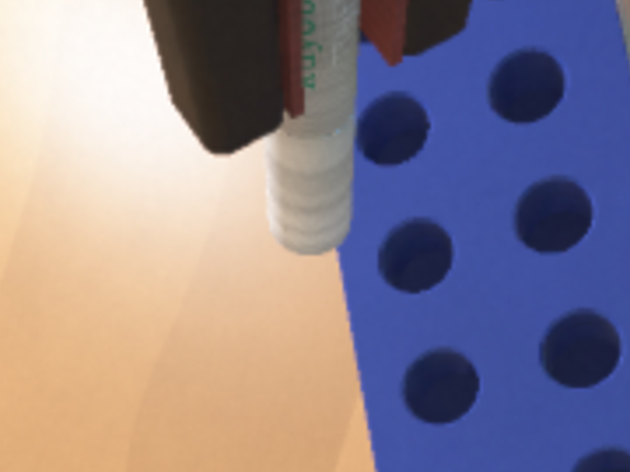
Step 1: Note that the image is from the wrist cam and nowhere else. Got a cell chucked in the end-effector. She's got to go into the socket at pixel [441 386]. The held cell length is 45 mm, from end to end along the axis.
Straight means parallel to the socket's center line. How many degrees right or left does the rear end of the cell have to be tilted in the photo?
17° left.

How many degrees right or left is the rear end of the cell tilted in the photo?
17° right.

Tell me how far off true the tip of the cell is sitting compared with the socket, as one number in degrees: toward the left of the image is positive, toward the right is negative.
17°

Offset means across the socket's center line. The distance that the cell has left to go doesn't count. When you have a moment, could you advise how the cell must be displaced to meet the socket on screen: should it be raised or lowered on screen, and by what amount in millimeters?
Lowered, 8 mm

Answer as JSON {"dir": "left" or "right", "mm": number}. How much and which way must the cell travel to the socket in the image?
{"dir": "right", "mm": 7}

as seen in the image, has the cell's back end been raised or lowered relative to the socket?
it's been raised.

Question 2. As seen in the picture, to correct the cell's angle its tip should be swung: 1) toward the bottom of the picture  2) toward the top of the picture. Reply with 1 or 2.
2

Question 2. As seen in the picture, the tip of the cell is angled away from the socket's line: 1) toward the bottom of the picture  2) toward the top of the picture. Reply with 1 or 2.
1
